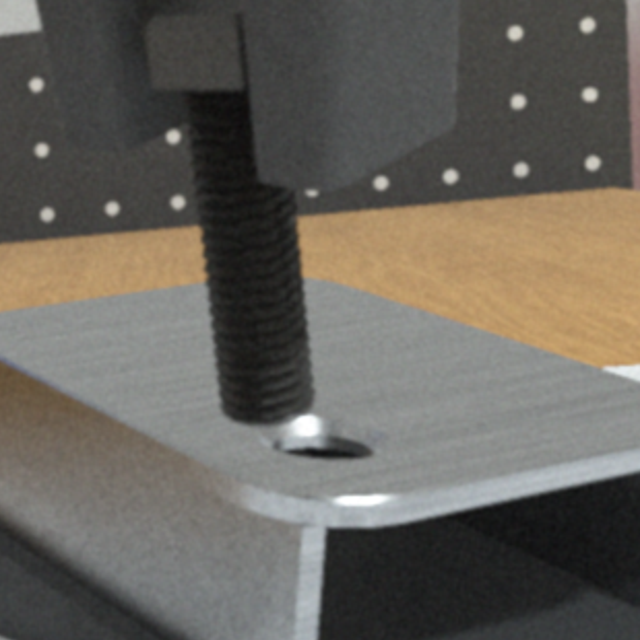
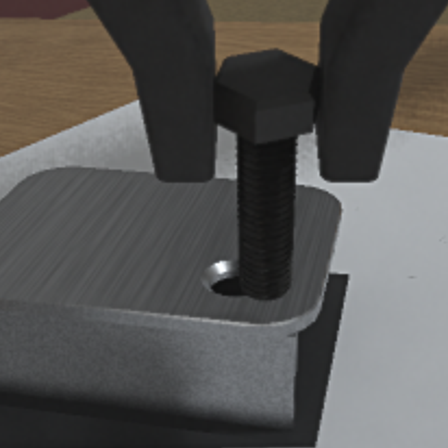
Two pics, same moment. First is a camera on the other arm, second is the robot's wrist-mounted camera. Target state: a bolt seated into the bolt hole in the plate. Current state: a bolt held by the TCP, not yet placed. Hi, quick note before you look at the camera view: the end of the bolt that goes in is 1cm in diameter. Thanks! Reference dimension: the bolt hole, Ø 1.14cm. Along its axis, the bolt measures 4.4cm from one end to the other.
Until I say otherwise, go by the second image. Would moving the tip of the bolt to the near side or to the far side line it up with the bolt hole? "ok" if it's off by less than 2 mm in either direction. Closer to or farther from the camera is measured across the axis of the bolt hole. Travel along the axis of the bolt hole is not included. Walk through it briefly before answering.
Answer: The second image: tip at (265, 283), bolt hole at (236, 277)
The first image: tip at (267, 406), bolt hole at (323, 437)
Let g be the gap along the axis, d the offset away from the second image's camera, and s the offset to the right in the second image
s ≈ 5.6 mm
In the second image it looks -1.2 mm out along the axis: 0.86 g + 0.51 d - 0.01 s = -1.2
In the first image it looks -5.9 mm across the axis (right is positive): 0.61 d + 0.79 s = -5.9
Solving: g = 8.7 mm, d = -16.9 mm
=> far side

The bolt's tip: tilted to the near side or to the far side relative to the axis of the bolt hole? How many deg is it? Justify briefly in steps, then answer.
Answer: If it were straight, the bolt would be seen about 59° from end-on
It's seen about 45° from end-on
Its rear end leans 59 - 45 = 14° to the near side, so its tip points to the far side
=> far side, 14°
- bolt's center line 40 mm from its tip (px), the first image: (227, 38)
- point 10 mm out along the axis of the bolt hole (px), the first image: (330, 354)
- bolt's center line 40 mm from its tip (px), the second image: (267, 98)
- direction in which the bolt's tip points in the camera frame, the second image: [0.00, 0.75, 0.66]
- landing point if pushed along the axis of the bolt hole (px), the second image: (265, 323)
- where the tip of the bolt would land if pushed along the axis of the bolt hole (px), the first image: (262, 484)

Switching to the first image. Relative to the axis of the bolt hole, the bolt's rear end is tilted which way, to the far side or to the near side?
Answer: near side

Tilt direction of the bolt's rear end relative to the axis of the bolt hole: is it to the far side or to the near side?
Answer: near side

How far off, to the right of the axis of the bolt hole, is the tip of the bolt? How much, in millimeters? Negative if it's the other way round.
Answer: -6.1

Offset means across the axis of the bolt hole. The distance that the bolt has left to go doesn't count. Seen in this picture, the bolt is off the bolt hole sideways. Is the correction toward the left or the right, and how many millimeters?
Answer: Toward the right, 6.1 mm

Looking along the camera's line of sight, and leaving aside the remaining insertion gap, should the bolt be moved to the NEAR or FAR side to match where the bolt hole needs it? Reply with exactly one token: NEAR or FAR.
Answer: FAR

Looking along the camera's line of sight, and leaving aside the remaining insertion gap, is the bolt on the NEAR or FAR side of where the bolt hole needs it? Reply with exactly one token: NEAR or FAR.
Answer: NEAR
